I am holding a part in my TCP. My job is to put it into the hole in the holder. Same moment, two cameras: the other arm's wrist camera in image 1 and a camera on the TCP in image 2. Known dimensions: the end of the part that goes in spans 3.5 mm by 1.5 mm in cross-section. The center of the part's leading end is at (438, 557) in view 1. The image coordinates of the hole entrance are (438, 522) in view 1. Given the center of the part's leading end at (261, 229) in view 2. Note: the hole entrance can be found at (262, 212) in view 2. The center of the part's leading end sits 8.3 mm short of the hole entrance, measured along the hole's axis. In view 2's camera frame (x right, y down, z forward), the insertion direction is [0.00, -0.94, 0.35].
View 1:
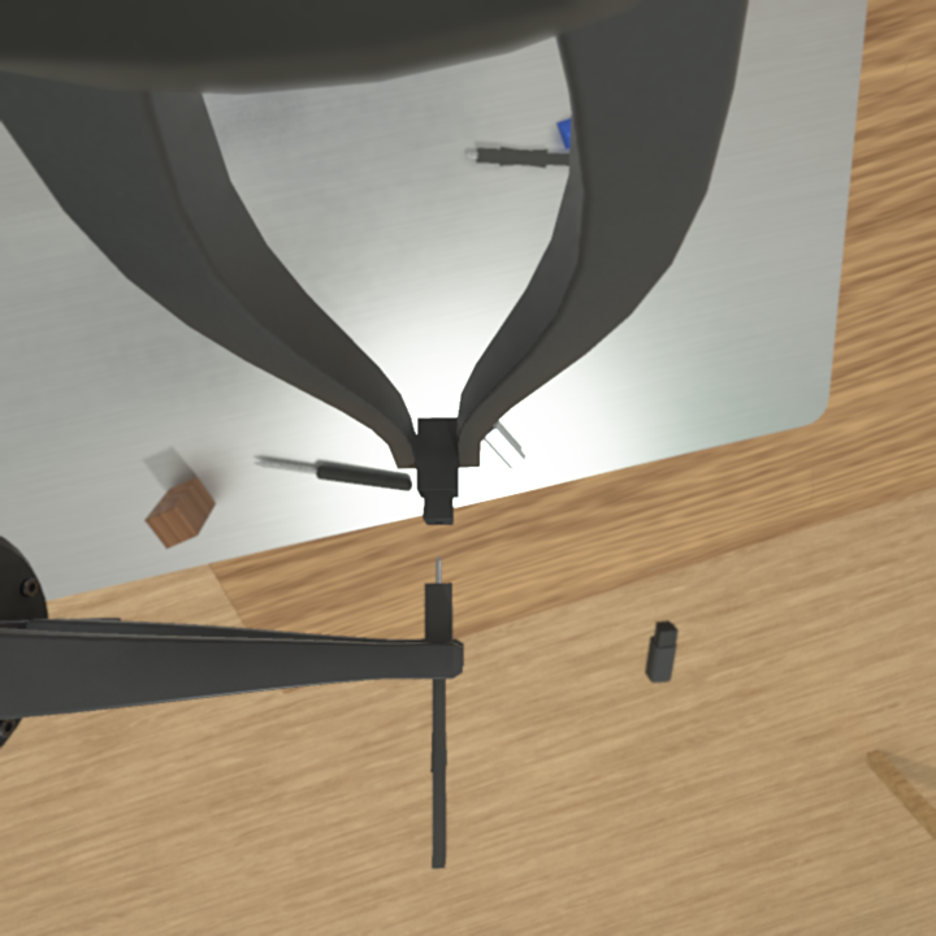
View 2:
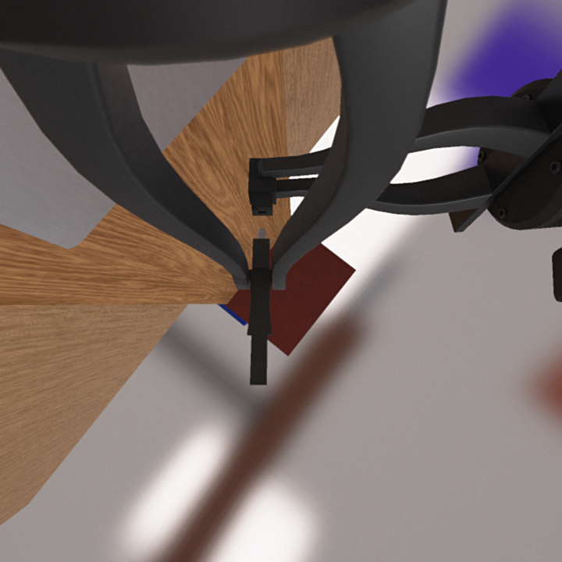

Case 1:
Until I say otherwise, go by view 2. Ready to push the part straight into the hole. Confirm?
Yes. It's lined up and straight, so push it straight in.
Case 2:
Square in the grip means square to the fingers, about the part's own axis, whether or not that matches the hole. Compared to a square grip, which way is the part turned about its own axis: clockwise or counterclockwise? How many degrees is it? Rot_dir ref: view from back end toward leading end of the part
Can't tell exactly from this view: somewhere between 10° clockwise and 19° counterclockwise. A closer look or another angle would help.
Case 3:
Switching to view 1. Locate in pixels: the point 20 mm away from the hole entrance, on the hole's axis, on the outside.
(438, 607)
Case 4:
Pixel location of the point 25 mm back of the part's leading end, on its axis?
(439, 667)
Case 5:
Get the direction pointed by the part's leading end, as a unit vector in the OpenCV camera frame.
[-0.01, -0.97, 0.24]
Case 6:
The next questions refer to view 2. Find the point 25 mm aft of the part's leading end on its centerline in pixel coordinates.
(260, 283)
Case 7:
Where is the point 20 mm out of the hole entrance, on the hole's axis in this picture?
(261, 253)
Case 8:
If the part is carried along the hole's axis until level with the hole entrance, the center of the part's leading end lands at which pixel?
(262, 212)
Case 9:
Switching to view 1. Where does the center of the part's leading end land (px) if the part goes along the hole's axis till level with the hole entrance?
(438, 522)
